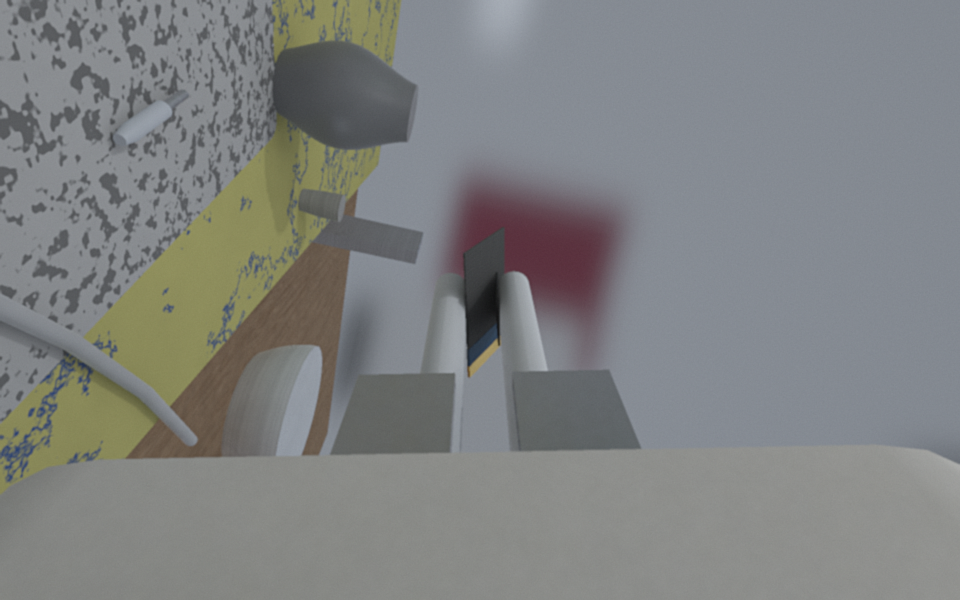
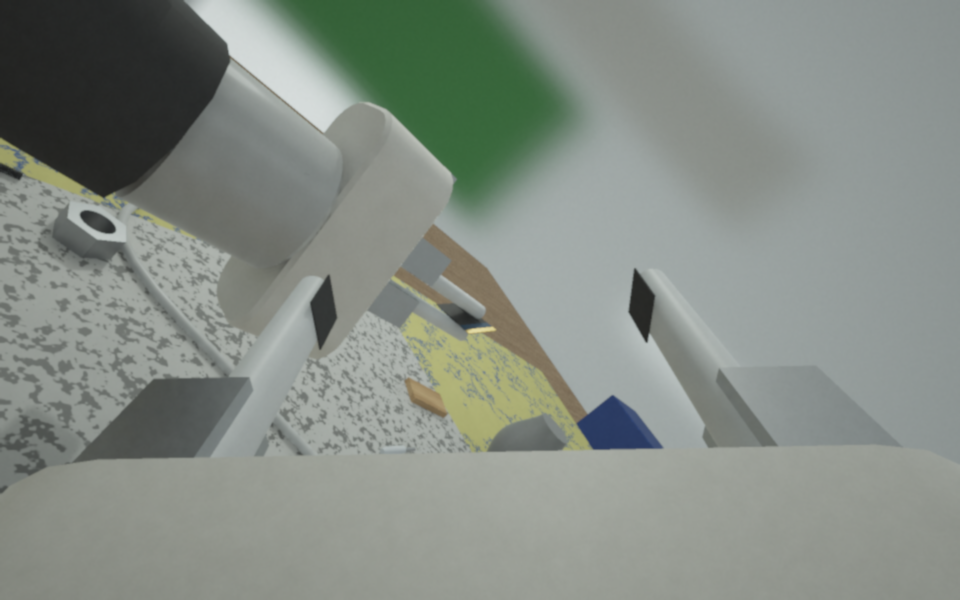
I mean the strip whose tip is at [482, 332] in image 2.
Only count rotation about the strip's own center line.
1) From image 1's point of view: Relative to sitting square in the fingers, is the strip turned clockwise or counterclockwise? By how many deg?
clockwise, 30°
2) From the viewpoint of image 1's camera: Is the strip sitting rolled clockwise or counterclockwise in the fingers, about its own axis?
clockwise
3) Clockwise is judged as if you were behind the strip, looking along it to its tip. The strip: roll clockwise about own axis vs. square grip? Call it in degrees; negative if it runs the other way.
30
